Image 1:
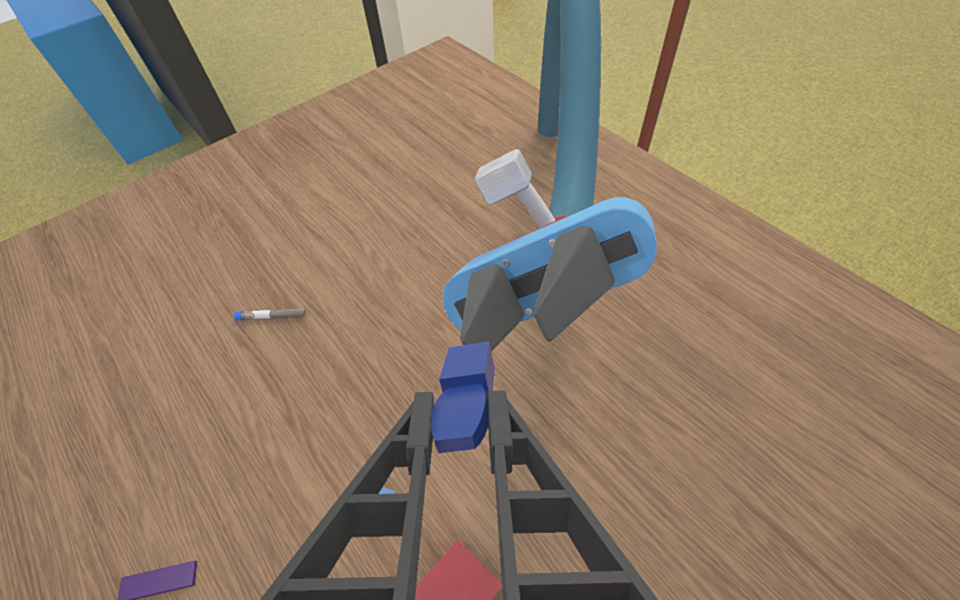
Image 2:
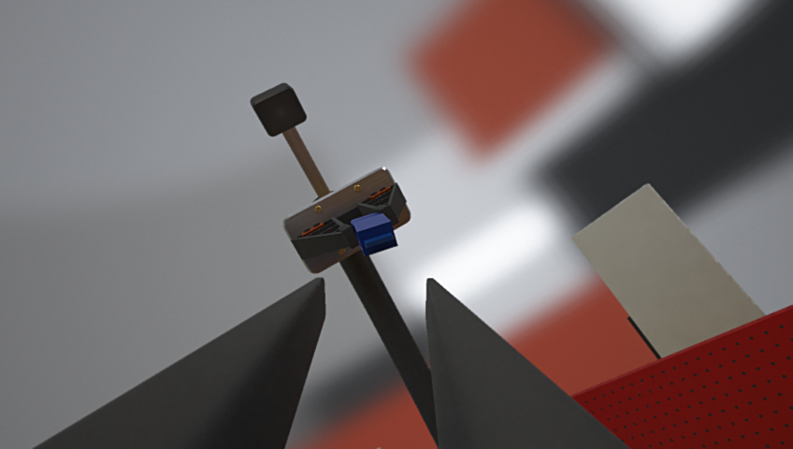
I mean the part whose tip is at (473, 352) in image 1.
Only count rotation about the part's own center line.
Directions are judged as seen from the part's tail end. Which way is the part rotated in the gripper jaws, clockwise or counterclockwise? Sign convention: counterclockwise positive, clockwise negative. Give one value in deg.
+10.8
